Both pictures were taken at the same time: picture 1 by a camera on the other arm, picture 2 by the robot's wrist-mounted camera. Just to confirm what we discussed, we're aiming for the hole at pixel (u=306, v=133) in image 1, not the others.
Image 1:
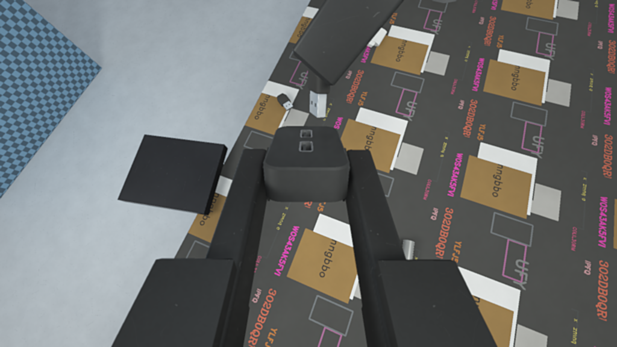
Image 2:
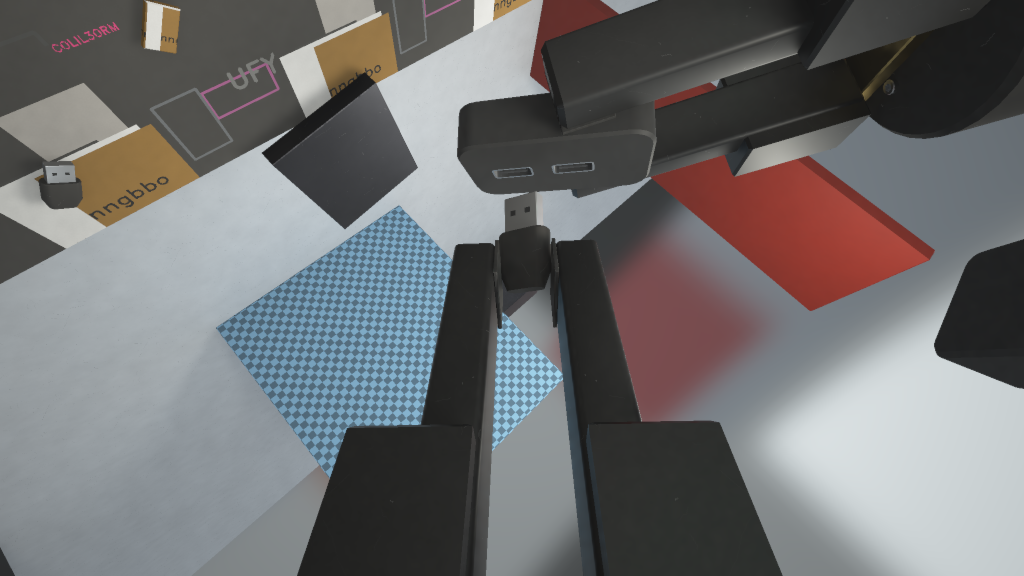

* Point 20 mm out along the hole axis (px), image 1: [306, 97]

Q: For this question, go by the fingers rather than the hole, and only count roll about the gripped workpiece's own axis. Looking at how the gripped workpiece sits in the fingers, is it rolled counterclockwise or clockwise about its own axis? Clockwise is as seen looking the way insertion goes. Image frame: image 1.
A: Counterclockwise
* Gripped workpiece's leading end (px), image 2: [523, 197]

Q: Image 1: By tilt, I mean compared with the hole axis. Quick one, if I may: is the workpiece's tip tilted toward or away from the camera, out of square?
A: Away
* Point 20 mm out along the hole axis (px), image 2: [512, 227]
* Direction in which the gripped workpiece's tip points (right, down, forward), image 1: [-0.02, 0.88, 0.48]

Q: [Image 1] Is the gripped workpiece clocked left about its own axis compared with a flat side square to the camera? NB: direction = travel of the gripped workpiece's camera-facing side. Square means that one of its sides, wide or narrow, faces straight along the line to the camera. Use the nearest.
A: No
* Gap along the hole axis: 11.9 mm
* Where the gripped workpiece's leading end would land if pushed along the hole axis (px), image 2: [523, 163]
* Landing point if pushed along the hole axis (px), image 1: [316, 136]
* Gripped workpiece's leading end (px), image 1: [317, 114]

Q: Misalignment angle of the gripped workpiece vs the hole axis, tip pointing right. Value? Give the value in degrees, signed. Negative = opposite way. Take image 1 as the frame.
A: -1
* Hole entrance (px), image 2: [513, 172]
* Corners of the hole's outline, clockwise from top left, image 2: [493, 170], [529, 167], [532, 174], [497, 177]
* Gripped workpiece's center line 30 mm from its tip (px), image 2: [525, 286]

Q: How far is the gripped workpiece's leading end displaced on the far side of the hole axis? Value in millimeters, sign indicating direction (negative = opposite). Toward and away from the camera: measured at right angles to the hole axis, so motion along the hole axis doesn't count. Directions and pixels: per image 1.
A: -4.7

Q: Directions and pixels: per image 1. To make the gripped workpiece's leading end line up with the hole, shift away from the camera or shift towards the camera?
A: Away

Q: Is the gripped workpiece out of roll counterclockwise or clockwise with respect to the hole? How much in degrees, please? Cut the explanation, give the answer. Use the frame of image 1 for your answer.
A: Counterclockwise, 19°
